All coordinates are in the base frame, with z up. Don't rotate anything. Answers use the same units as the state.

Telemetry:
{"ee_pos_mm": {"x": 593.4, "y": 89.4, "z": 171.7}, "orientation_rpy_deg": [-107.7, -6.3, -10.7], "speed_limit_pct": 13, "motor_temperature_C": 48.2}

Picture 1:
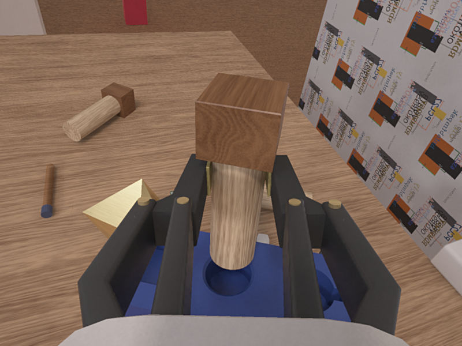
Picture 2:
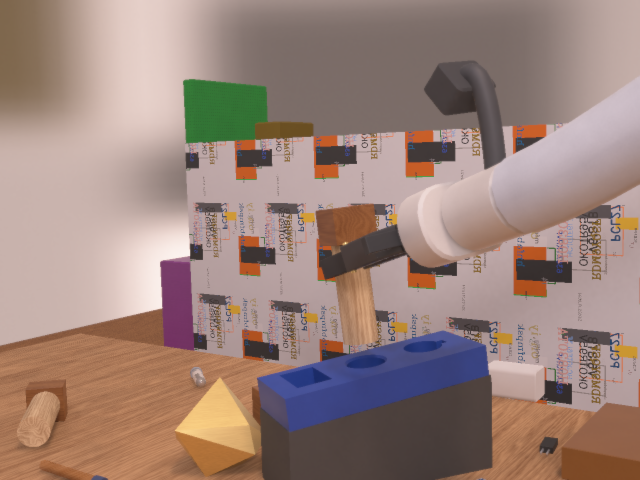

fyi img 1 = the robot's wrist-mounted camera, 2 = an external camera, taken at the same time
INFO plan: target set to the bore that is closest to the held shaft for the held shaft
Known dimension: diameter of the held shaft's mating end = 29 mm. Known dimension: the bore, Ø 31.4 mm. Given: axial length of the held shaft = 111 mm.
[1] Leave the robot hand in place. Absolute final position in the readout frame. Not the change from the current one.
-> {"x": 593.4, "y": 89.4, "z": 171.7}
